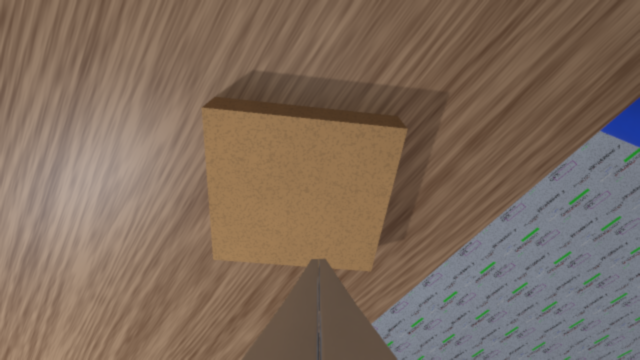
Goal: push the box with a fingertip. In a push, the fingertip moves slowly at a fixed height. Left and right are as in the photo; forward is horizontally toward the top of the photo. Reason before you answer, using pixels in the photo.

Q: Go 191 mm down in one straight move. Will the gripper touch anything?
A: Path of the gripper's tip: (318, 263) to (317, 112)
Height above the table: 195 mm to 4 mm
After 159 mm, a finger hits the box at (315, 125).
Answer: Yes
